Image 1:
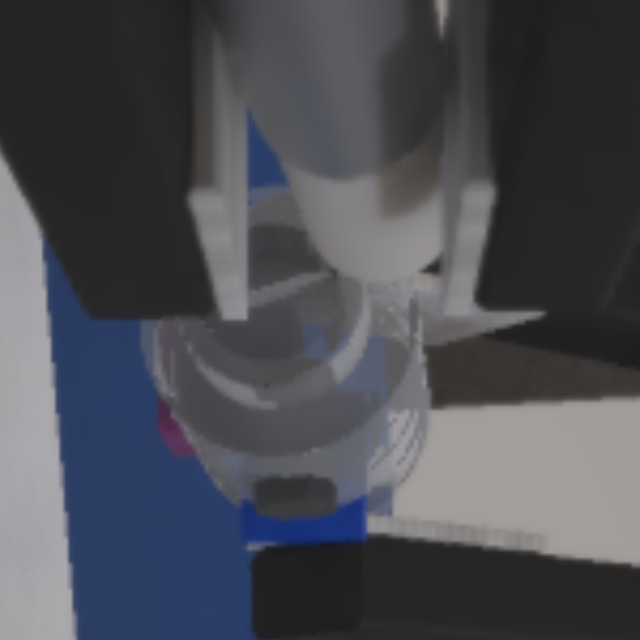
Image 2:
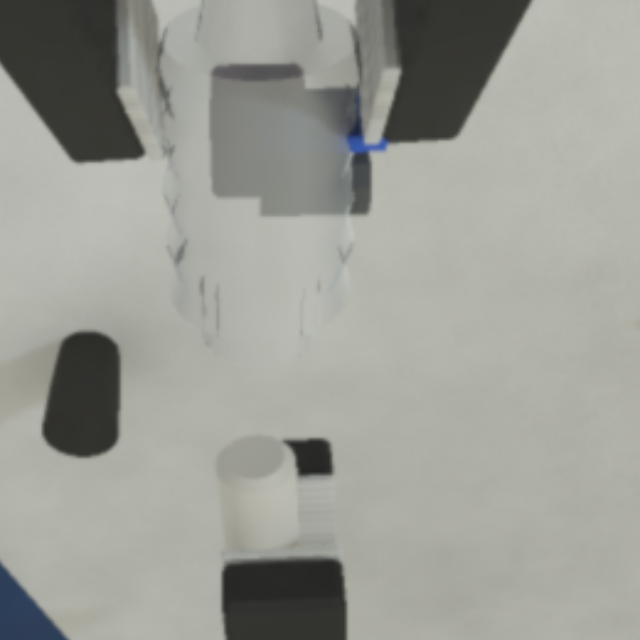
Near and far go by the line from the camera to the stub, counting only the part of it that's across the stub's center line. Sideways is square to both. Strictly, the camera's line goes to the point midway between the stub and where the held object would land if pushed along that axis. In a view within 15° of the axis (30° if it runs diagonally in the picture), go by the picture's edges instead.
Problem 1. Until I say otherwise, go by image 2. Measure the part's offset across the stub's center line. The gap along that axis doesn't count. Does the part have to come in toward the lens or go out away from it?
in
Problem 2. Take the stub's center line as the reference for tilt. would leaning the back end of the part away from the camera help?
no
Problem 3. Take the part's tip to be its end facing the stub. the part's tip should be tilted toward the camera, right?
no
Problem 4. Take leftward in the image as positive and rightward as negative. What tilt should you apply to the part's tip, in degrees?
-3°
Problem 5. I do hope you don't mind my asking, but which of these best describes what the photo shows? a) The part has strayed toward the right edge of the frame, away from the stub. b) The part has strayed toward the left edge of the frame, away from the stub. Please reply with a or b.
a
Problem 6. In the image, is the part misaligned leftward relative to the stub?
No
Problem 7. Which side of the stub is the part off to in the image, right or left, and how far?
Right, 2 mm
